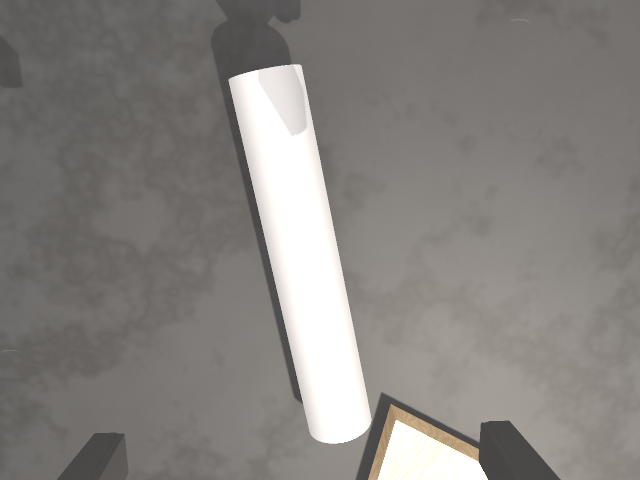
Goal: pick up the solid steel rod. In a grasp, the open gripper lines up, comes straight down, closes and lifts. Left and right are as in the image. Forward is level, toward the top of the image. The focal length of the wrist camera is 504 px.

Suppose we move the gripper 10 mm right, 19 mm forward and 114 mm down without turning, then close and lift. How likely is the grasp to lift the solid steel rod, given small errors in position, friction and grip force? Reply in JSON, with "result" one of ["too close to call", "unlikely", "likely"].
{"result": "too close to call"}

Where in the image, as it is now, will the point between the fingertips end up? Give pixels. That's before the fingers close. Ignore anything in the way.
[324, 248]

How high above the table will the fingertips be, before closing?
13 mm

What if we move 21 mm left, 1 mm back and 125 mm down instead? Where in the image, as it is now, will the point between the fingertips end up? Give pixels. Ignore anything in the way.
[257, 284]

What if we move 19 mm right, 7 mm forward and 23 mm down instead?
[373, 370]

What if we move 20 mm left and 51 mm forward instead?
[205, 228]

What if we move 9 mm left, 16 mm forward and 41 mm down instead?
[271, 316]

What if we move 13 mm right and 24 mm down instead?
[351, 392]

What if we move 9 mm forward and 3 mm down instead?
[304, 404]
